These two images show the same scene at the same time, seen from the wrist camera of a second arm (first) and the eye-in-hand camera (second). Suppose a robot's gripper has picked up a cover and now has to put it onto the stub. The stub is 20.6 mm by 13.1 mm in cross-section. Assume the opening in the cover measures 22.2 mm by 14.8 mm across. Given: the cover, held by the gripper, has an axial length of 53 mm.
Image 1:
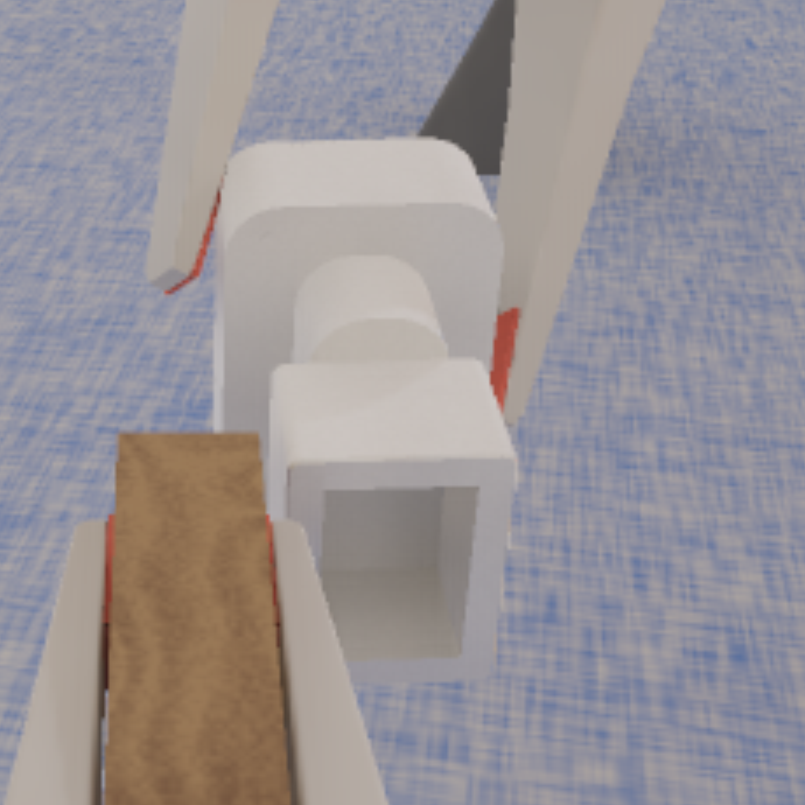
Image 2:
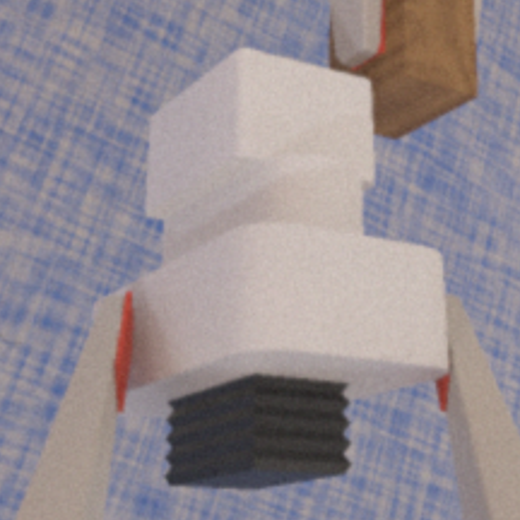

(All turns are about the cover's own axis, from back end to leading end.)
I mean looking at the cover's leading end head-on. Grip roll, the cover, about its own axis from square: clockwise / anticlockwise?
Anticlockwise

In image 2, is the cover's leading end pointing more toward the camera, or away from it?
Away

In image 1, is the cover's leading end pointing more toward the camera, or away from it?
Toward
